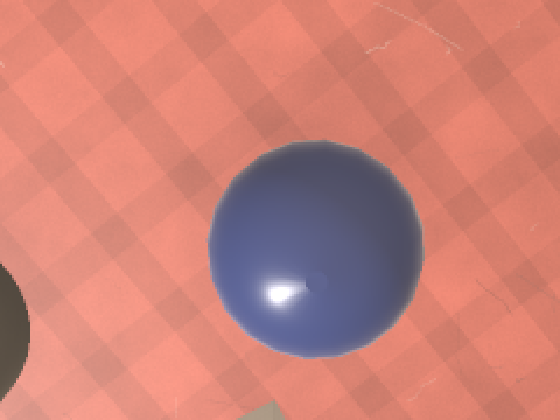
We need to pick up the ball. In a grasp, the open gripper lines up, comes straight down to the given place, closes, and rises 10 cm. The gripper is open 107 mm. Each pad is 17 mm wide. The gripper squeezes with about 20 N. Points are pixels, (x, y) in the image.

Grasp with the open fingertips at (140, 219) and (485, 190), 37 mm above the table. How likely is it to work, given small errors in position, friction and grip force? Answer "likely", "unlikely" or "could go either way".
likely
